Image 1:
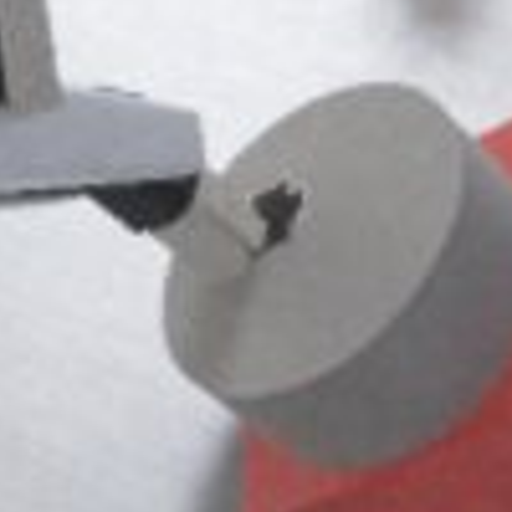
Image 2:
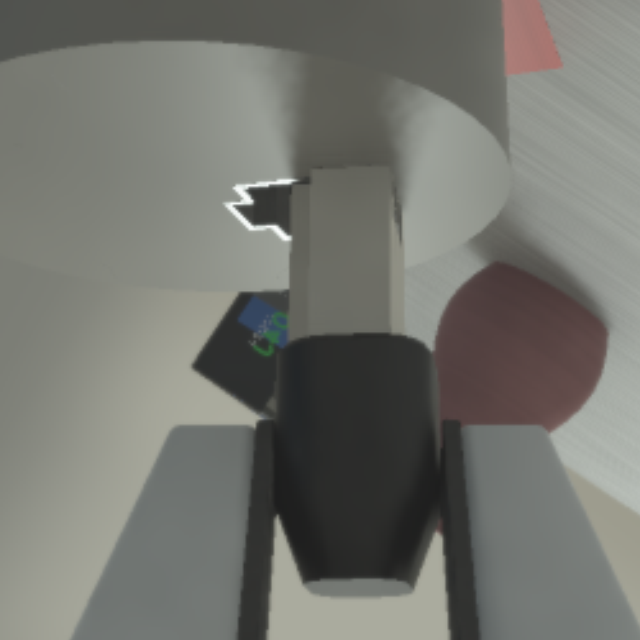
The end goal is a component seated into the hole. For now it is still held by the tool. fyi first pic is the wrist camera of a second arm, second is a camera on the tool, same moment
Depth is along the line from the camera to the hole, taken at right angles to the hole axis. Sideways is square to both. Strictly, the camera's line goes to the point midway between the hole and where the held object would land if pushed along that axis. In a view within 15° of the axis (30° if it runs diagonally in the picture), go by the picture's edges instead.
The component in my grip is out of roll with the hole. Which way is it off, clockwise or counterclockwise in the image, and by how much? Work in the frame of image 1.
Clockwise, by 9°.

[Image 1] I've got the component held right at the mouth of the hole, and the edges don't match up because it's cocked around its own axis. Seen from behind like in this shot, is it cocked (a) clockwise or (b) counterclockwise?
a

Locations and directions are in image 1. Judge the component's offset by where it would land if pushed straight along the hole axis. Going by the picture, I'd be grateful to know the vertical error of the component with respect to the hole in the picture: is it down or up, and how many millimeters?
Down, 6.5 mm

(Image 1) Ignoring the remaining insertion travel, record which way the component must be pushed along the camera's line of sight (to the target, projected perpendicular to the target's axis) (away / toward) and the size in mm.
Toward, 1.4 mm

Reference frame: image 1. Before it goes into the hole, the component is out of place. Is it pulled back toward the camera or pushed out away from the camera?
Pushed out
